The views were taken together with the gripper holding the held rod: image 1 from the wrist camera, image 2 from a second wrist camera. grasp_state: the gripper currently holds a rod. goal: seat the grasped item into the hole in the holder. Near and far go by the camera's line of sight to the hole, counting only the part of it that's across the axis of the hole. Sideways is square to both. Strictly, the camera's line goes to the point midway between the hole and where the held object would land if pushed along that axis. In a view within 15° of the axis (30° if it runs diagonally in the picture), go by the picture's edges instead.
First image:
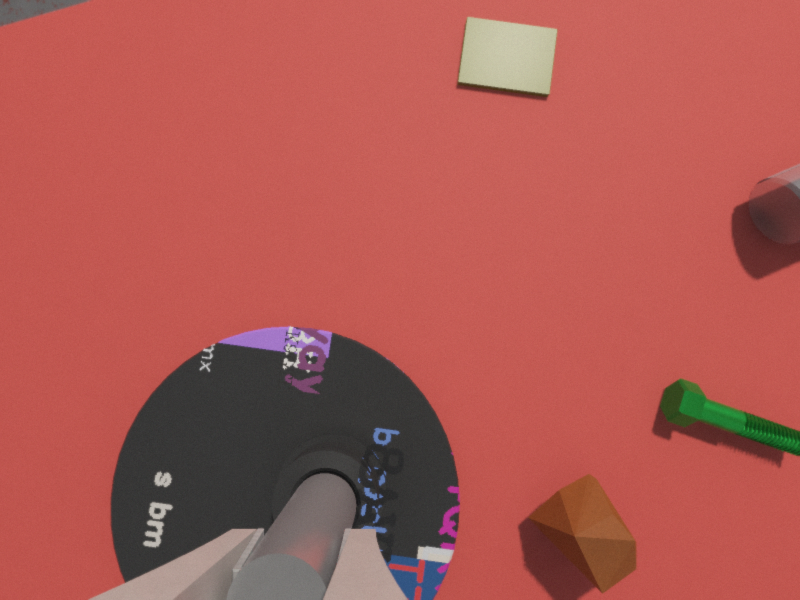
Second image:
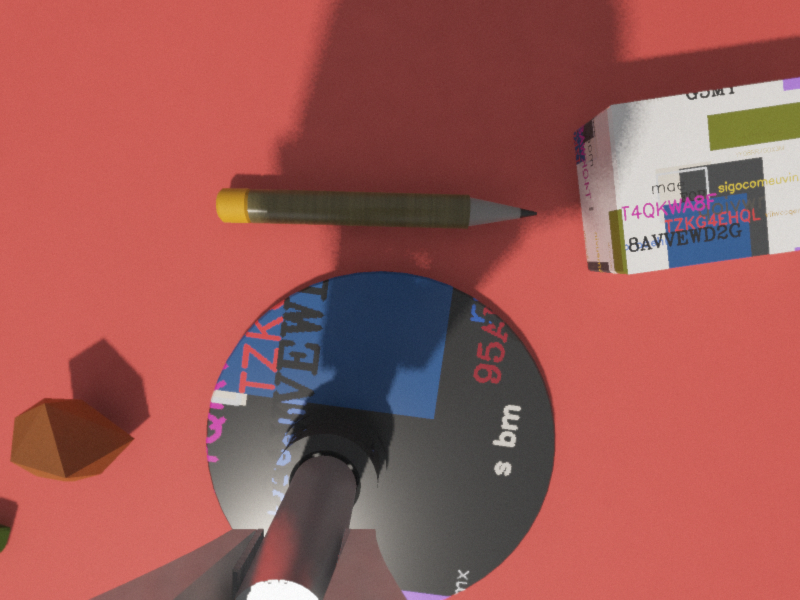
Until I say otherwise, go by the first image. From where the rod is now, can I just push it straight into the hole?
Yes. It's lined up and straight, so slide it straight in.

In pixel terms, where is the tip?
(324, 506)

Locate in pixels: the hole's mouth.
(324, 504)

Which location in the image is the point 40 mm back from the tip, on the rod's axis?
(293, 573)

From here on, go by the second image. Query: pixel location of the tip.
(324, 486)

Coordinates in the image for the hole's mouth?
(324, 485)

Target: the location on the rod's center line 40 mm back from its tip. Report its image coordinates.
(293, 581)

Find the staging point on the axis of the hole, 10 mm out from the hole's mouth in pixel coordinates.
(319, 503)

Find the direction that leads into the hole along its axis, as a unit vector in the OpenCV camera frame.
[0.00, -0.09, 1.00]

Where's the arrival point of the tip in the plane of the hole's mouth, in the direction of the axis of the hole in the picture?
(324, 485)

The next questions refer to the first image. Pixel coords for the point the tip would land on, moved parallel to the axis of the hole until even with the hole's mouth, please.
(324, 505)
